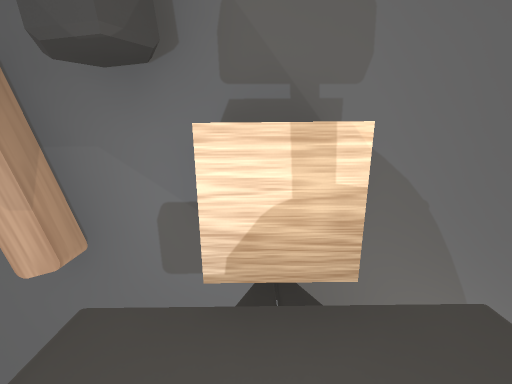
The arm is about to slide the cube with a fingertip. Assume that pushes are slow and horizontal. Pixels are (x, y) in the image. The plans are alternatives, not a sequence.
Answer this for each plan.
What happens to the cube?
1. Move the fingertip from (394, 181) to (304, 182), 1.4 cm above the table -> It slides along with almost no turn.
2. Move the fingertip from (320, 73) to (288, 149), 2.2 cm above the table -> It slides along with almost no turn.
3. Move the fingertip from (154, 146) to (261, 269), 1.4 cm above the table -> It slides, and turns counterclockwise by about 35° (seen from above).
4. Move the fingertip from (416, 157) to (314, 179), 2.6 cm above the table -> It slides along with almost no turn.
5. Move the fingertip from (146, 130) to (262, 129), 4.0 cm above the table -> It slides, and turns clockwise by about 35° (seen from above).
